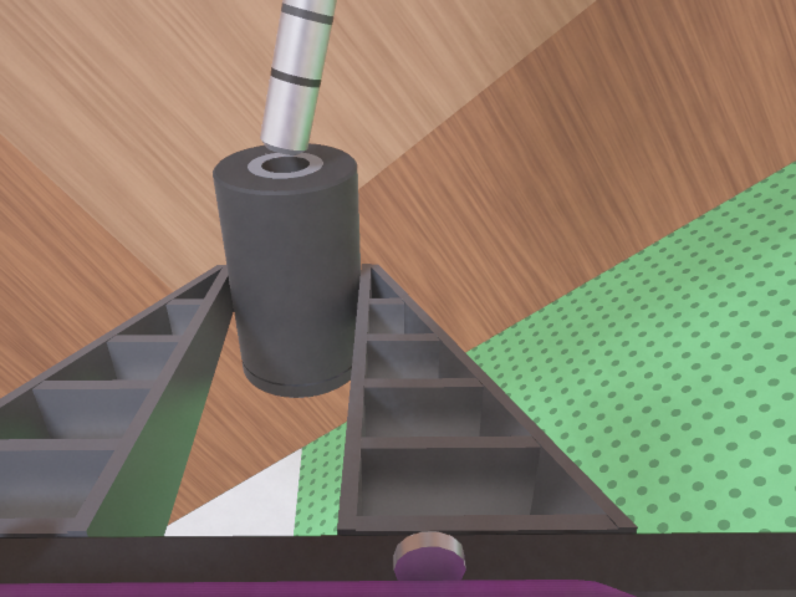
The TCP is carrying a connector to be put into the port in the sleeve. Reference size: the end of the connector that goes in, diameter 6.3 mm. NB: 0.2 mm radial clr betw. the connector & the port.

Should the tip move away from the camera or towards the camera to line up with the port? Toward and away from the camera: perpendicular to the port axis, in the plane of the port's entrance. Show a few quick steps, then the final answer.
Tip at (282, 149), port at (285, 164)
Gap along the axis ≈ 3.1 mm
Pushed straight in, it lands at (285, 172)
Its miss has a component of 7.4 px towards the camera
Scale that way ≈ 2.56 px/mm
Offset = 7.4 / 2.56 = 2.9 mm
So: Away
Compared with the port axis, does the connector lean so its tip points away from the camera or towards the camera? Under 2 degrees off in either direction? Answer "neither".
Towards
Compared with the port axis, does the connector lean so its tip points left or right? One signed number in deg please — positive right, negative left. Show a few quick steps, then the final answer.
Tip at (282, 149)
10 mm back along its center line: (296, 72)
If it were straight, that would be at (275, 71)
The difference has a component of 21.3 px right
At about 8.06 px/mm, that's 21.3 / 8.06 = 2.6 mm
Its rear end leans asin(2.6 / 10) = 15° that way, so its tip points left
So: -15
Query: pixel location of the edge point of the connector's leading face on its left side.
(266, 146)
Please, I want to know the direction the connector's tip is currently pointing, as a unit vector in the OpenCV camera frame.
[-0.25, 0.88, 0.41]
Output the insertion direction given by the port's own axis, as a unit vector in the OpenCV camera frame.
[0.00, 0.85, 0.53]
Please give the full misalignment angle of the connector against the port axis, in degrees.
16
